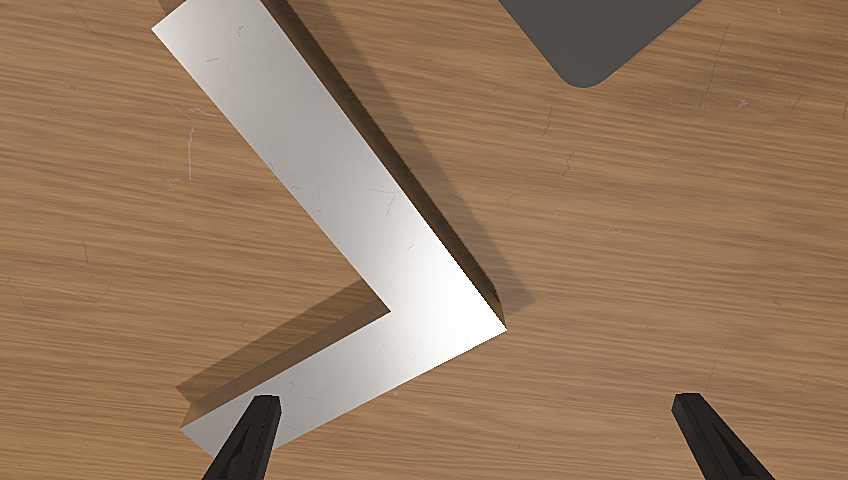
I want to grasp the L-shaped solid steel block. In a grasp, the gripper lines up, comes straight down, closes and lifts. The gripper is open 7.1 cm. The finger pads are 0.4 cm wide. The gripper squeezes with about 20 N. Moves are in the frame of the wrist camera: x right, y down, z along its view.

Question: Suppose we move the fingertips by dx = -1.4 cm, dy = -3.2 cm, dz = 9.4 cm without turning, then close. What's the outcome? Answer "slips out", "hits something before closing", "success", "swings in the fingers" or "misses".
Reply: swings in the fingers

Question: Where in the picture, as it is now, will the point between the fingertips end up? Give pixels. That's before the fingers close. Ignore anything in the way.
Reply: (410, 232)

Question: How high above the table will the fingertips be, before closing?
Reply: 0.6 cm
